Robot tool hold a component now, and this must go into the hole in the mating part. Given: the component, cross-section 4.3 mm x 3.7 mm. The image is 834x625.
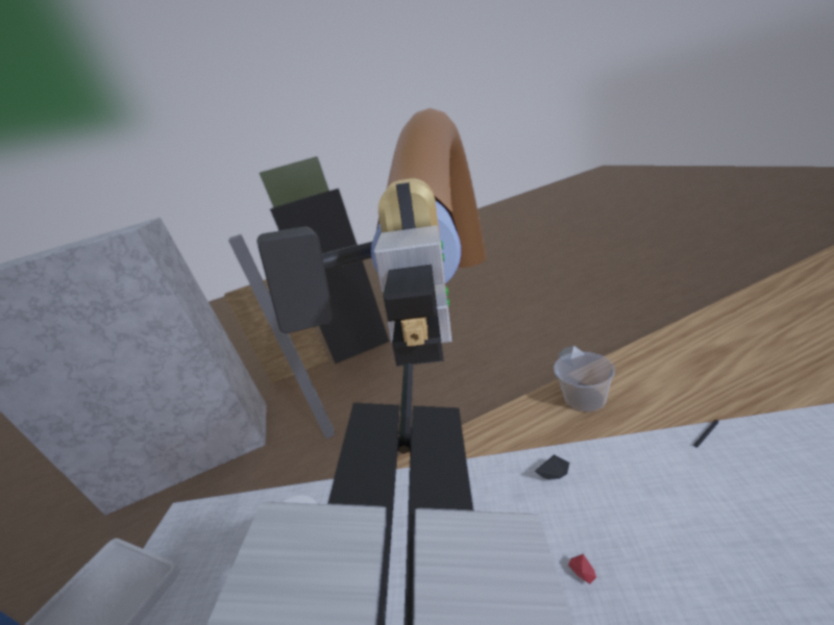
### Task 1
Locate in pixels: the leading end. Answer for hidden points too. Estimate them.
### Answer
(408,366)
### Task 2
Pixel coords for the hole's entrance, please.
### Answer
(414,337)
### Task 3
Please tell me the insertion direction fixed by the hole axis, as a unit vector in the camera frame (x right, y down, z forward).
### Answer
[0.00, -0.42, 0.91]
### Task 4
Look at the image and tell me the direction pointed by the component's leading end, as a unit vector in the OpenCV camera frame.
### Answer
[0.01, -0.50, 0.87]
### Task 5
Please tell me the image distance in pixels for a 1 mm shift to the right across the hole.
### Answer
2.2
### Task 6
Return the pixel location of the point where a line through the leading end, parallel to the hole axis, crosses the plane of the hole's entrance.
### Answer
(409,335)
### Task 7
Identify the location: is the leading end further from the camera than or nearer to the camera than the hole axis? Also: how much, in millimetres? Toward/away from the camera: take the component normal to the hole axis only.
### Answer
Nearer, 1 mm
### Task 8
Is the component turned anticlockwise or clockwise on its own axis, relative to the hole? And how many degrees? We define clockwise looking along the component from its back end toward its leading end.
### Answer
Hard to tell from this view: probably between 20° clockwise and 10° anticlockwise. I'd look again from closer, or from another side.
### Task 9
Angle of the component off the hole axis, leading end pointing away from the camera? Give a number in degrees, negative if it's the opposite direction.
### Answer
-5
